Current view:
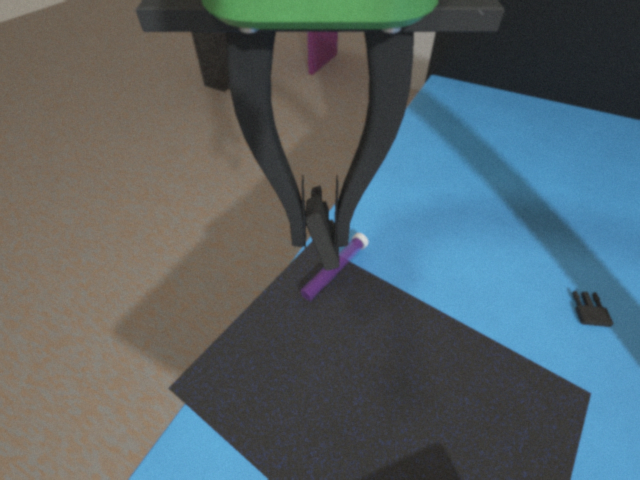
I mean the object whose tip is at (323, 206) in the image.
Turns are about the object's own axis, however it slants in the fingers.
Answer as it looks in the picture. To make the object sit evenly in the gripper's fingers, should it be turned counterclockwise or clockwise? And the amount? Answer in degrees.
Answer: 19.1° clockwise
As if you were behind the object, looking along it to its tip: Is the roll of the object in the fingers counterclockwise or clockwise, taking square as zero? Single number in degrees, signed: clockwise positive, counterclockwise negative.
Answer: -19.1
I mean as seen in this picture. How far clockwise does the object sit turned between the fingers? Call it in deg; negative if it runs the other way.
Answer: -19.1
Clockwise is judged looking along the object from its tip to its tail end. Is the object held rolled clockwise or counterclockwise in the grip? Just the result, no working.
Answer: clockwise
